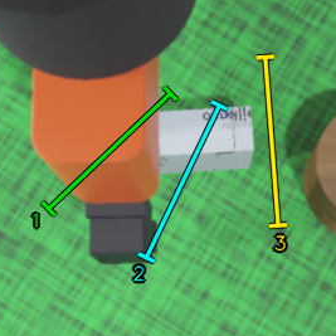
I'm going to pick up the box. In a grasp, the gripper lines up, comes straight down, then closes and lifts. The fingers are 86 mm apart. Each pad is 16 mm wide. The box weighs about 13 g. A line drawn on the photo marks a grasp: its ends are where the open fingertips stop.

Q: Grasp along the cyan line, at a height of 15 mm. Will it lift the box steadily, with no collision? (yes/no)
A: yes
